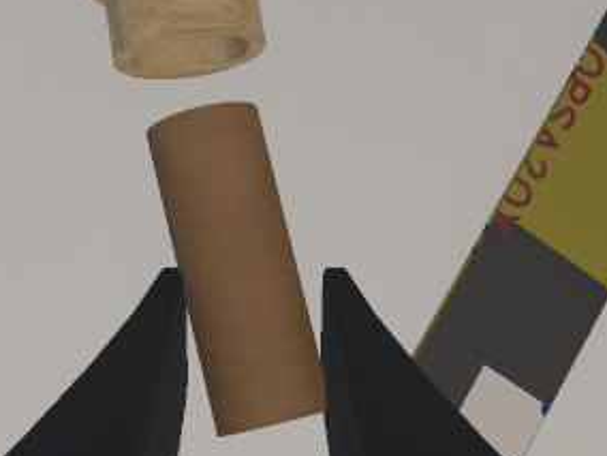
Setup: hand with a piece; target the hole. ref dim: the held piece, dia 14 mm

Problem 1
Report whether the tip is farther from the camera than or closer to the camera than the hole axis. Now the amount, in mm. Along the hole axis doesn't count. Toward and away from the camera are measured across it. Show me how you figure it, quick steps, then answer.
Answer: Tip at (202, 121), hole at (190, 54)
Gap along the axis ≈ 6.9 mm
Pushed straight in, it lands at (193, 67)
Its miss has a component of 13.2 px farther from the camera
Scale that way ≈ 2.56 px/mm
Offset = 13.2 / 2.56 = 5.2 mm
Answer: farther, 5.2 mm

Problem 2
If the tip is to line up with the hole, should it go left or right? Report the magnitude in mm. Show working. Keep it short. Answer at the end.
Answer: Tip at (202, 121), hole at (190, 54)
Gap along the axis ≈ 6.9 mm
Pushed straight in, it lands at (193, 67)
Its miss has a component of 1.4 px right
Scale that way ≈ 8.29 px/mm
Offset = 1.4 / 8.29 = 0.2 mm
Answer: left, 0.2 mm

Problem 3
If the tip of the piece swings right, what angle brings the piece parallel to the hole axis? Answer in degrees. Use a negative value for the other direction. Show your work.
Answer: Tip at (202, 121)
30 mm back along its center line: (260, 361)
If it were straight, that would be at (239, 365)
The difference has a component of 20.9 px right
At about 8.41 px/mm, that's 20.9 / 8.41 = 2.5 mm
Its back end leans asin(2.5 / 30) = 5° that way, so its tip points left
Answer: 5

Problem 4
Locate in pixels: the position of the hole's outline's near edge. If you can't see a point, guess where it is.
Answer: (187, 35)

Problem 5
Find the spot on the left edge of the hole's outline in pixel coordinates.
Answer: (130, 63)

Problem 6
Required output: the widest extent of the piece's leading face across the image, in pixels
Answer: 114 px

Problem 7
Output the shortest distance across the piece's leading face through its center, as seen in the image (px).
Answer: 29 px

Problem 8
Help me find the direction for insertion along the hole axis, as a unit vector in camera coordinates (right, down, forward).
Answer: [-0.16, -0.98, 0.12]

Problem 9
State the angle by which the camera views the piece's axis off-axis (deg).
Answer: 75°

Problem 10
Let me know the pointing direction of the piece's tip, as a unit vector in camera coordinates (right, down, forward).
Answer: [-0.24, -0.96, 0.12]

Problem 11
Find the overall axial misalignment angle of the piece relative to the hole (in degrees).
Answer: 5°
